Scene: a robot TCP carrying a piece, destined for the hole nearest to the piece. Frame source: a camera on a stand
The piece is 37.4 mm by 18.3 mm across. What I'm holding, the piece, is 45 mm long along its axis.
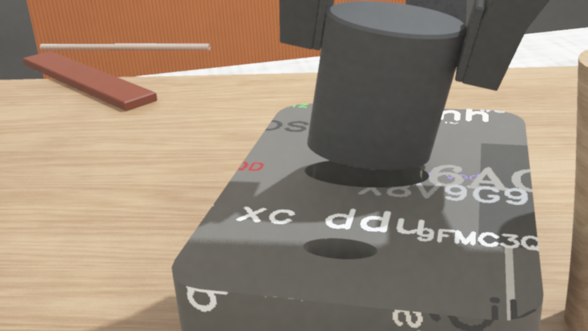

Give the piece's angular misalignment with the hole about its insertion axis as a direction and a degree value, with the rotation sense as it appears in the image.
anticlockwise 12 deg

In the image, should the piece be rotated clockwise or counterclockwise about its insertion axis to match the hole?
clockwise

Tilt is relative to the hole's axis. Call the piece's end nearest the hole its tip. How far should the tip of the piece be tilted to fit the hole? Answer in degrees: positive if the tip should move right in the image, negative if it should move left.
+10°

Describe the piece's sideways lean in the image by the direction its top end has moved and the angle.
Right, 10°

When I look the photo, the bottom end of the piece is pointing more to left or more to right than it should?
left

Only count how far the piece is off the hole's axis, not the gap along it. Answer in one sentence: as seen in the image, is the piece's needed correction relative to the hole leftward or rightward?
Its needed correction is leftward.

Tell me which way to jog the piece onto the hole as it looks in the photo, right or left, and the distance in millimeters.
Left, 0.8 millimeters

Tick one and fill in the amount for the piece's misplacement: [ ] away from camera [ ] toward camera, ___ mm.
Away from camera, 3.5 mm

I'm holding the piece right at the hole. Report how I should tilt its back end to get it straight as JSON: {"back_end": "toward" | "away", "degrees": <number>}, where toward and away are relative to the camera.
{"back_end": "away", "degrees": 13}

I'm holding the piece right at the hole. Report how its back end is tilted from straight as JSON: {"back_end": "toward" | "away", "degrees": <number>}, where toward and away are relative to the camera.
{"back_end": "toward", "degrees": 13}

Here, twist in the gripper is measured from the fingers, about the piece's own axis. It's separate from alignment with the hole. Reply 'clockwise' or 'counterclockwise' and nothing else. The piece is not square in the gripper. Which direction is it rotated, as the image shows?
counterclockwise

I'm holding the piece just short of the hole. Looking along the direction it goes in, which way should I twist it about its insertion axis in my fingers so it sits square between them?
Clockwise

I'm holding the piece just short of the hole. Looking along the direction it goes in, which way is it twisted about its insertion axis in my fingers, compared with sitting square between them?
Counterclockwise
